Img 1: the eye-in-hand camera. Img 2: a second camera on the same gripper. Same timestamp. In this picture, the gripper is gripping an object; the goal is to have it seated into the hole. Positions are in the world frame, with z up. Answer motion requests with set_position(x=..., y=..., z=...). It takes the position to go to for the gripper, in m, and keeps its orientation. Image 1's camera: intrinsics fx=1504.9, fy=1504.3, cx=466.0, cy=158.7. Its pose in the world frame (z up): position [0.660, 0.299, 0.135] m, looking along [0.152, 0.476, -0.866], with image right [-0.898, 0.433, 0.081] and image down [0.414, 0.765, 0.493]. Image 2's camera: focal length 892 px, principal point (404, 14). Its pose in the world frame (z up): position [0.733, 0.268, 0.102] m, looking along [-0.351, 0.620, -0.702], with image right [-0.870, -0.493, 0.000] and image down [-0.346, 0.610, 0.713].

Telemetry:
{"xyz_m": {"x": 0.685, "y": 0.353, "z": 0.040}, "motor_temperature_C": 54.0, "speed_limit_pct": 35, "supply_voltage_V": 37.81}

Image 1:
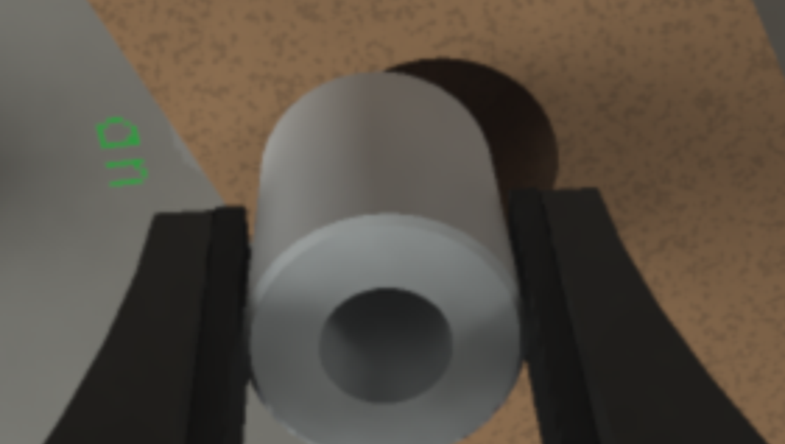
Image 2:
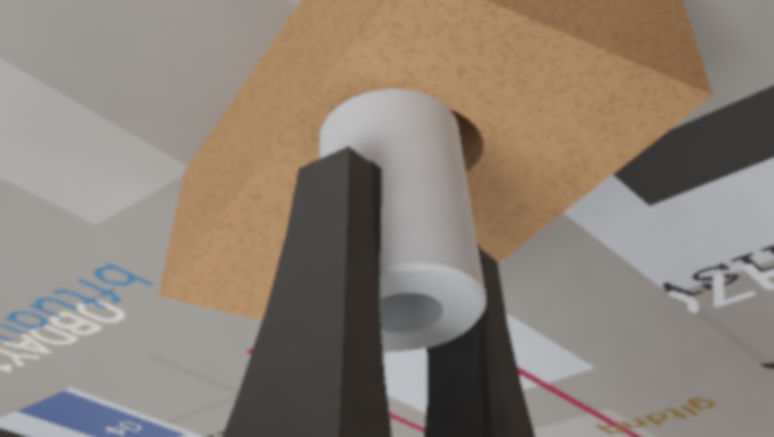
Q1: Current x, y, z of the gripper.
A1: {"x": 0.685, "y": 0.353, "z": 0.040}
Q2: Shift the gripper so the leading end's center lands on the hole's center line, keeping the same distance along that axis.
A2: set_position(x=0.680, y=0.355, z=0.040)
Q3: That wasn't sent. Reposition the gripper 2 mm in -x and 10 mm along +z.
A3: set_position(x=0.683, y=0.353, z=0.050)
